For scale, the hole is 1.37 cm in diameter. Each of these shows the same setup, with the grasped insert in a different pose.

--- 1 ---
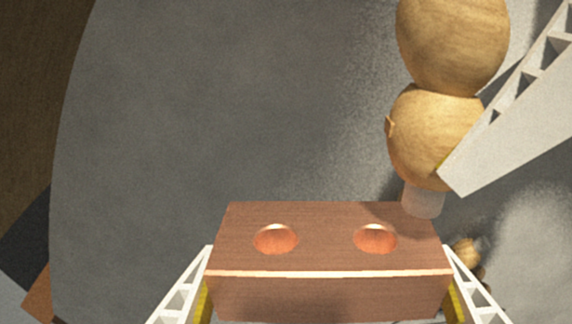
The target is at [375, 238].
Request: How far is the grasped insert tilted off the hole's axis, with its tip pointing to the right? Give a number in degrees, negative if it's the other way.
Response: -1
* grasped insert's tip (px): [420, 207]
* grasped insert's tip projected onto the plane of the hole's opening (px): [414, 234]
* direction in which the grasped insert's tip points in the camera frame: [-0.03, 0.81, 0.58]

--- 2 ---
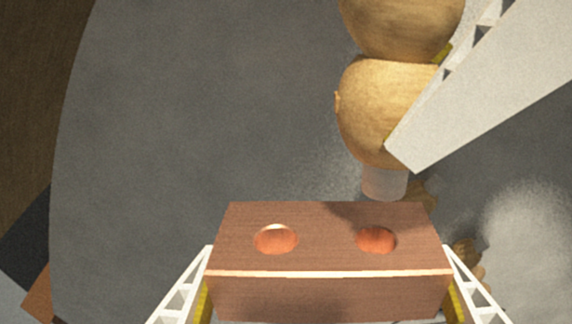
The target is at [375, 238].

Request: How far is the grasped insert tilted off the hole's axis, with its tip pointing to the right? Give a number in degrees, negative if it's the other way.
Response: 0
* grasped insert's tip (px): [382, 190]
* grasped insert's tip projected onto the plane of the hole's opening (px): [375, 238]
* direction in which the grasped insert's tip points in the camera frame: [0.00, 0.80, 0.60]
